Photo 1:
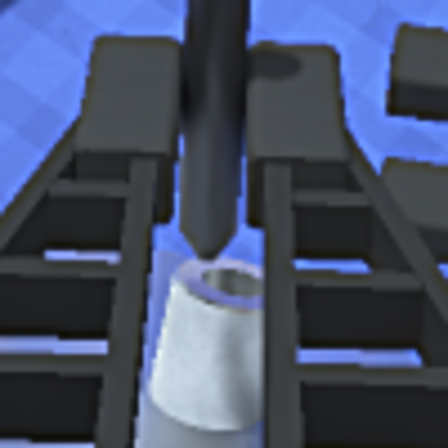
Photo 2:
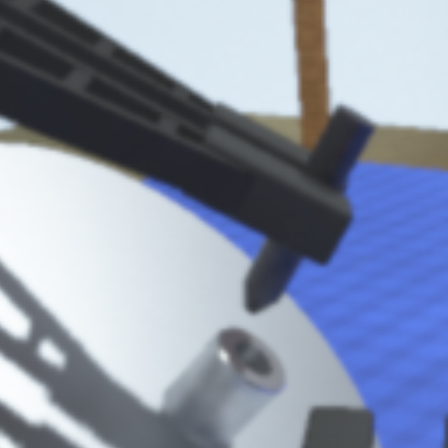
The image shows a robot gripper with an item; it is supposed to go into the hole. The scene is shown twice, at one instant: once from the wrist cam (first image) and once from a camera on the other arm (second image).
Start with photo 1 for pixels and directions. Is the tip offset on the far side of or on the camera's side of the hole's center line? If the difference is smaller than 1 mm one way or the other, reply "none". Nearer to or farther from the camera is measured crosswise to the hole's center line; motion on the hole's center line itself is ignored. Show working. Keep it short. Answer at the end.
Photo 1: tip at [207, 256], hole at [234, 282]
Photo 2: tip at [250, 311], hole at [253, 358]
Let g be the gap along the axis, d the offset away from photo 1's camera, and s the offset to the right in photo 1
s ≈ -3.2 mm
In photo 1 it looks 1.8 mm out along the axis: 0.92 g + 0.4 d = 1.8
In photo 2 it looks -5.0 mm across the axis (right is positive): 0.98 d + 0.19 s = -5.0
Solving: g = 3.9 mm, d = -4.5 mm
Answer: camera's side
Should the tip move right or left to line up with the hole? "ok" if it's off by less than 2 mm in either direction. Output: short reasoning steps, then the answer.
Tip at [207, 256], hole at [234, 282]
Gap along the axis ≈ 4.0 mm
Pushed straight in, it lands at [199, 292]
Its miss has a component of 31.7 px left
Scale that way ≈ 9.83 px/mm
Offset = 31.7 / 9.83 = 3.2 mm
Answer: right
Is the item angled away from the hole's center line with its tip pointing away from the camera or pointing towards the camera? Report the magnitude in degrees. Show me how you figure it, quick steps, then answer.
If it were straight, the item would be seen about 67° from end-on
It's seen about 55° from end-on
Its back end leans 67 - 55 = 12° towards the camera, so its tip points away from the camera
Answer: away, 12 deg
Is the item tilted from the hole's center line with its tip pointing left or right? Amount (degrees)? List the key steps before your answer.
Tip at [207, 256]
20 mm back along its center line: [214, 80]
If it were straight, that would be at [249, 68]
The difference has a component of 30.1 px left
At about 10.54 px/mm, that's 30.1 / 10.54 = 2.9 mm
Its back end leans asin(2.9 / 20) = 8° that way, so its tip points right
Answer: right, 8 deg
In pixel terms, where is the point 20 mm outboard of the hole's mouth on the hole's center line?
[275, 101]
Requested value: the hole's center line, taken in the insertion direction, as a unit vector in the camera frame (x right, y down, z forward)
[-0.21, 0.94, 0.28]
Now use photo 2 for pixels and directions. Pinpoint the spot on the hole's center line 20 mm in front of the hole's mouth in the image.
[342, 266]
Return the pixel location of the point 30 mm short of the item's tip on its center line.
[350, 127]
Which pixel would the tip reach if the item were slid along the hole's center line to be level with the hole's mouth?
[233, 328]
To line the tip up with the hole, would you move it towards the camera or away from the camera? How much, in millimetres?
towards, 2.4 mm
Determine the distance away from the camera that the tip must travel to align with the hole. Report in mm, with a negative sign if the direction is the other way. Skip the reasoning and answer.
-2.4
